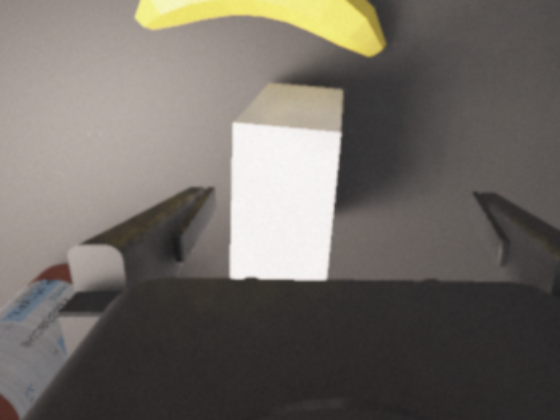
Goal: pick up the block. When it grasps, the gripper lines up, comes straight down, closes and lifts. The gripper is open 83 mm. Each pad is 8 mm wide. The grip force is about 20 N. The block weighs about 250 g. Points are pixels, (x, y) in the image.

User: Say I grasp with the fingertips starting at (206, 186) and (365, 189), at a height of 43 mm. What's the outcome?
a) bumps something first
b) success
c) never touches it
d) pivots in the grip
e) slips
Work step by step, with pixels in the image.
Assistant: Way in: clear.
The fingers overlap it by 27 mm from their tips.
Width at the pads: 45 mm
Once gripped, the pads press on it head-on.
Weight: about 250 g
Center of mass: (293, 180), 1 mm horizontally from the middle of where it's gripped
The pads can hold that.
Answer: b
